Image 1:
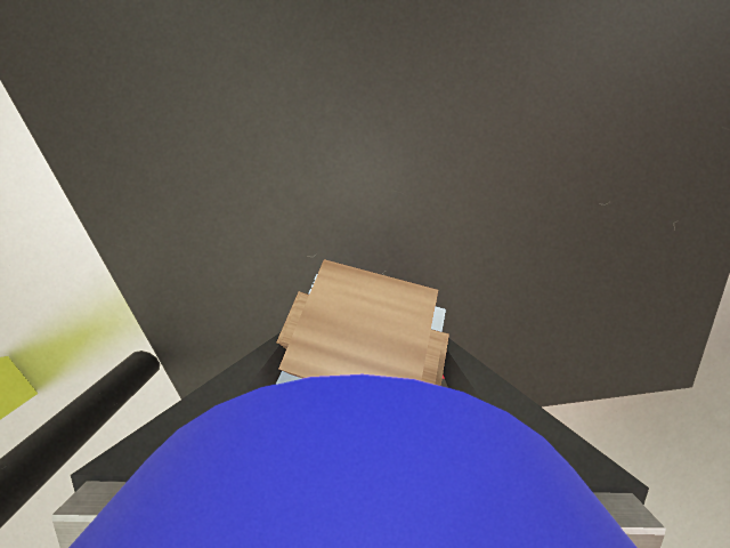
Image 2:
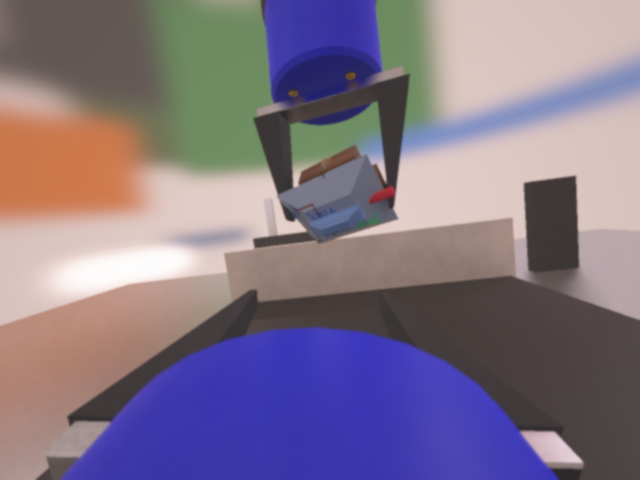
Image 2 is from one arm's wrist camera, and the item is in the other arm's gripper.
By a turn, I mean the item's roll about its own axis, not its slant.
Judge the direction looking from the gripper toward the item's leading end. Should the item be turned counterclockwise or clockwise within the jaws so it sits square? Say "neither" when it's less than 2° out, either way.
counterclockwise
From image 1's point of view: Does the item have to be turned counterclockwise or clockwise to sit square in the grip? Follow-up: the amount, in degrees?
15° counterclockwise
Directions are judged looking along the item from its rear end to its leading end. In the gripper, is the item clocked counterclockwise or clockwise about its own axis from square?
clockwise
